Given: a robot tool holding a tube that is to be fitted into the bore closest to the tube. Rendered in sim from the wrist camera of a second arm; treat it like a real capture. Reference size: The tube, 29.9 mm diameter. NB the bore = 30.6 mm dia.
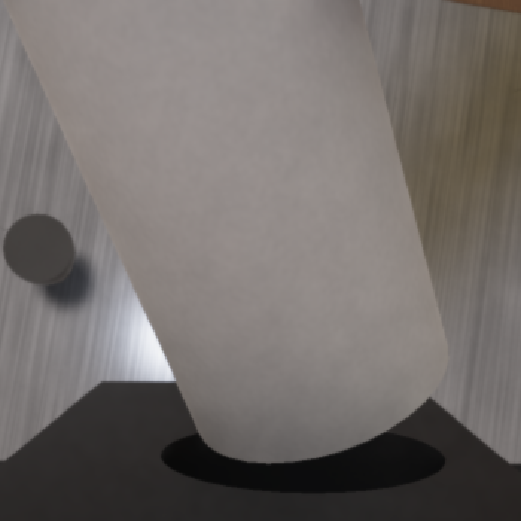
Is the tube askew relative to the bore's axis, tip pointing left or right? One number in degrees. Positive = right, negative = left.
18
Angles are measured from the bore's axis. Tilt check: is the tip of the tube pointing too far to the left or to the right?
right
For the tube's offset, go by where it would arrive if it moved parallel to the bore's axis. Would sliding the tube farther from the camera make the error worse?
Yes
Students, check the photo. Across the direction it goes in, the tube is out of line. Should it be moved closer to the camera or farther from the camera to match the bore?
Closer
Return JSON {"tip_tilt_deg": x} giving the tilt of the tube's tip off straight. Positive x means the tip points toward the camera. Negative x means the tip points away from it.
{"tip_tilt_deg": -23}
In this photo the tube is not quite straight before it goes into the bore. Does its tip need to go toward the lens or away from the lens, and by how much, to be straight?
Toward the lens, 23°
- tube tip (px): x=317, y=379
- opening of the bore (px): x=301, y=452
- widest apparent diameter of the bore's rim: 284 px
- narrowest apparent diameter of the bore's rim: 69 px
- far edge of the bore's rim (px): x=303, y=423
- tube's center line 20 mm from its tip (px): x=262, y=221
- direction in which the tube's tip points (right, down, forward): [0.33, 0.82, 0.47]
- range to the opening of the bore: 9.0 cm
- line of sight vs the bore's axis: 76°
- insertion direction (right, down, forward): [0.00, 0.99, 0.15]
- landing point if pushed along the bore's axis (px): x=316, y=440
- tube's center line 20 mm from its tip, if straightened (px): x=320, y=201
